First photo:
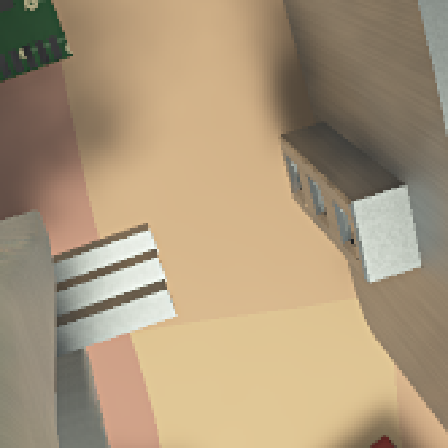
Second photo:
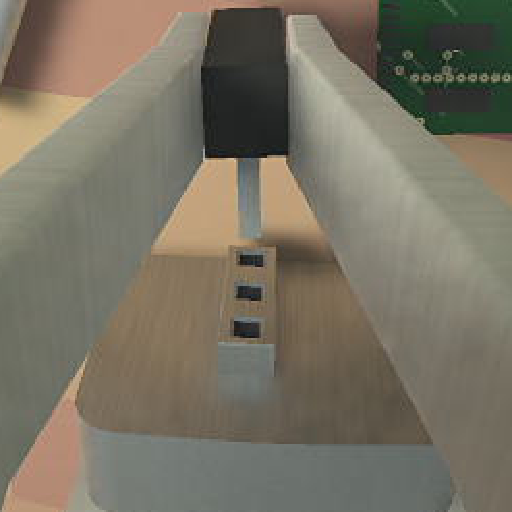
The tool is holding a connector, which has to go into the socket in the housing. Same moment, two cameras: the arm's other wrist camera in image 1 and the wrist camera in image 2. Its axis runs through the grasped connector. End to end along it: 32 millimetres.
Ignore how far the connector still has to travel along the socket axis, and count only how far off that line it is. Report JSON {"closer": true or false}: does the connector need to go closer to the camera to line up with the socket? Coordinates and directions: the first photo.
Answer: {"closer": false}
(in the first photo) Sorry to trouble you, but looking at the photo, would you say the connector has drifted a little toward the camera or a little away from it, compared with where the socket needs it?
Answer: toward
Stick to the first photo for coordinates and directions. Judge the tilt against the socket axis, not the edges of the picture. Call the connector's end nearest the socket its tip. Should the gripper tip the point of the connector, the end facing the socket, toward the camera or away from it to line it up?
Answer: Away from it
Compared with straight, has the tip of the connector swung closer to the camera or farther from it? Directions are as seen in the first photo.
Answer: closer
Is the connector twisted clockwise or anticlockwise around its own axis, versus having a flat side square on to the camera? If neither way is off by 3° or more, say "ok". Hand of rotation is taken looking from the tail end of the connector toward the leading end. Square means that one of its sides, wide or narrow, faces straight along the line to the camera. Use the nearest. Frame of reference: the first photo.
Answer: Clockwise
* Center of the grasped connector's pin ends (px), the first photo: (160, 264)
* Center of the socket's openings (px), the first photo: (318, 202)
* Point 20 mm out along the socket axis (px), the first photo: (178, 246)
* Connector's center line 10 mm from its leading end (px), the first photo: (89, 290)
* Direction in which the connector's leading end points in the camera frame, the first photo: [0.92, -0.33, -0.20]
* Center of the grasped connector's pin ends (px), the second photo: (250, 201)
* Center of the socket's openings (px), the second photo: (249, 290)
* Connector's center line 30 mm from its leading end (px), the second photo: (245, 43)
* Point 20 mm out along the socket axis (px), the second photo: (252, 205)
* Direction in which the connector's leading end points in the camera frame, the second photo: [0.04, 0.95, 0.30]
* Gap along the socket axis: 23.2 mm
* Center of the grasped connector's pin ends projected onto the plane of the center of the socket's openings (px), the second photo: (247, 302)
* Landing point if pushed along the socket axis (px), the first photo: (327, 212)
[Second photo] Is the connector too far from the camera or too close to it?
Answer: Too close to the camera, by 4.1 mm.
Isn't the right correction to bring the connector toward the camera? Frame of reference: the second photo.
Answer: No
